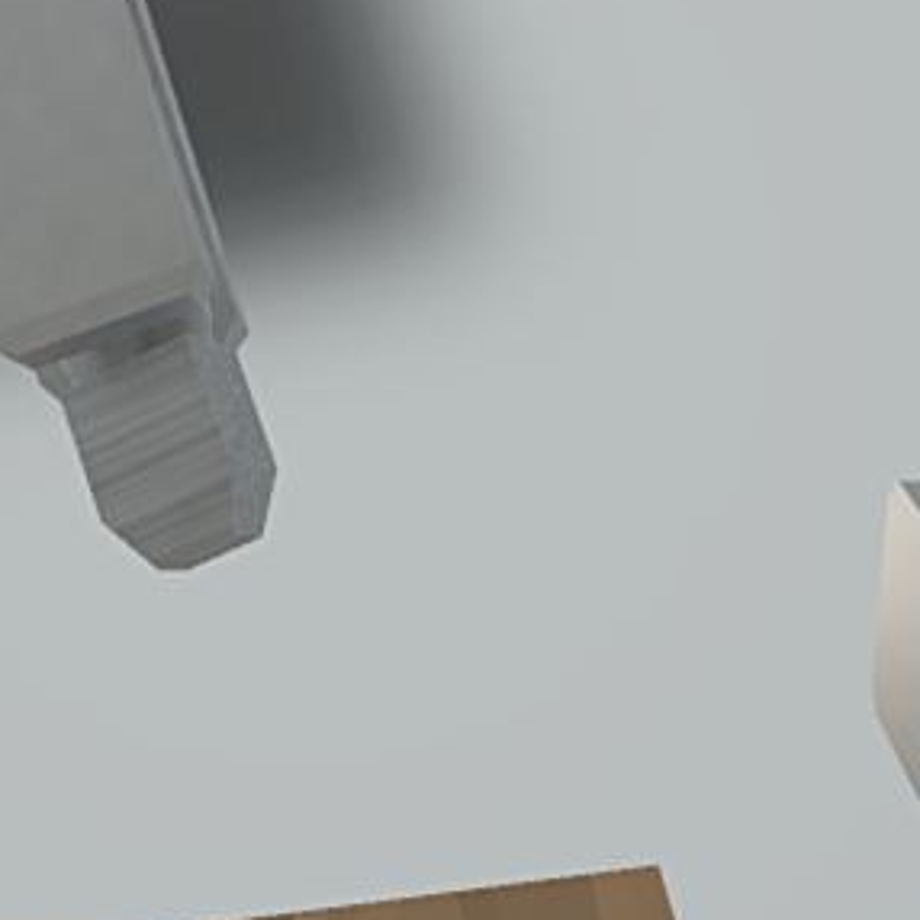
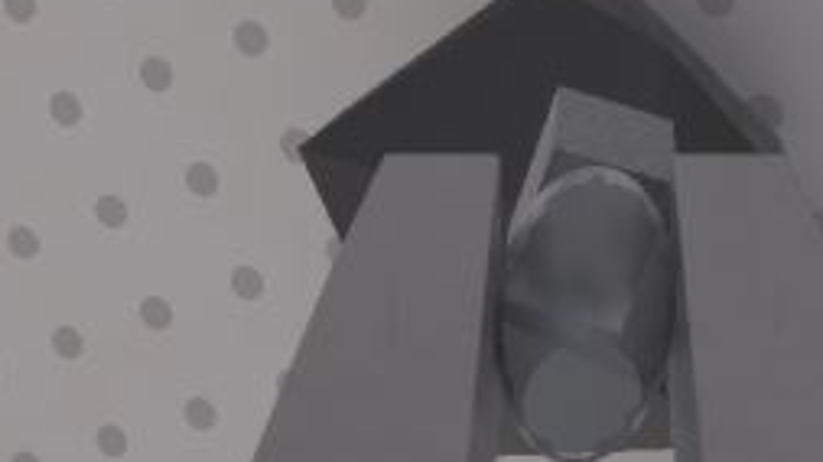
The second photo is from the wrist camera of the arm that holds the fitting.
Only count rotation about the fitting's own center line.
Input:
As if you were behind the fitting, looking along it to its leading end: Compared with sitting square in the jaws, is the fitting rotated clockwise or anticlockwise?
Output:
Clockwise
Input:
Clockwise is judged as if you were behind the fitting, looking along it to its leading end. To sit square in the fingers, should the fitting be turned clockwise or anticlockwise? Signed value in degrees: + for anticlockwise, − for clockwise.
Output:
18
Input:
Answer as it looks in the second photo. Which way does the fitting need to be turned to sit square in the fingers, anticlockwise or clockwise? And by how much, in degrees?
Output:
Anticlockwise, 18°
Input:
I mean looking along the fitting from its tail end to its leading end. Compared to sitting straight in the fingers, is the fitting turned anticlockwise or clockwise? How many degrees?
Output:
Clockwise, 18°
